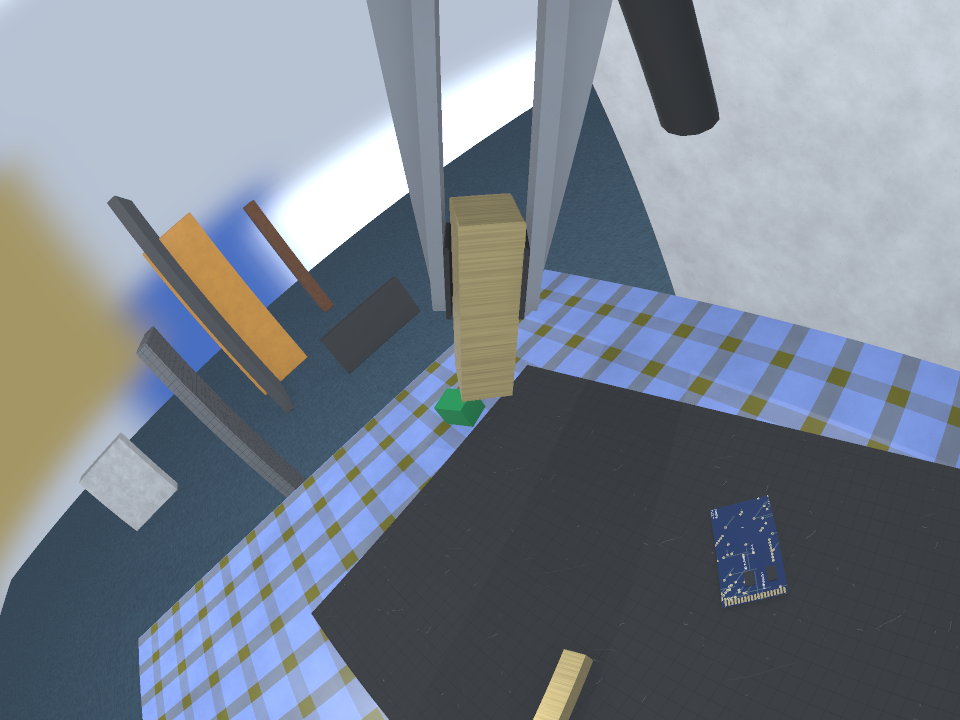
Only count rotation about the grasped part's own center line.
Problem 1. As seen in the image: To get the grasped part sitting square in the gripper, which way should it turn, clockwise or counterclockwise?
Clockwise
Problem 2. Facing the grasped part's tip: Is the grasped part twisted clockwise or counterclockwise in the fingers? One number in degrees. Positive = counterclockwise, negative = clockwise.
-9
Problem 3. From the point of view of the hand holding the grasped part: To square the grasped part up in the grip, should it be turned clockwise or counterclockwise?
Clockwise
